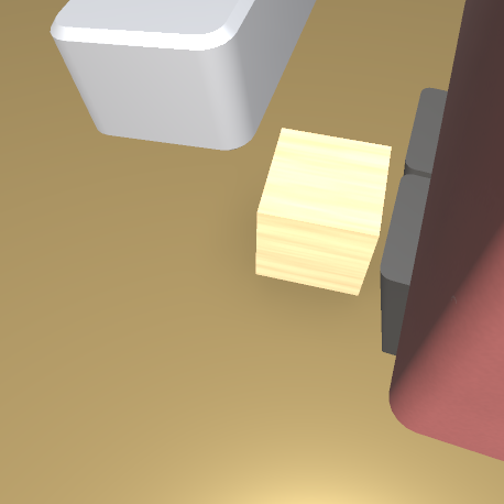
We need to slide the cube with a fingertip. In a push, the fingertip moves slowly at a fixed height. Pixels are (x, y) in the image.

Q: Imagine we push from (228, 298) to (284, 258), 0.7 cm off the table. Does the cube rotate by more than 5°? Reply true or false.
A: true
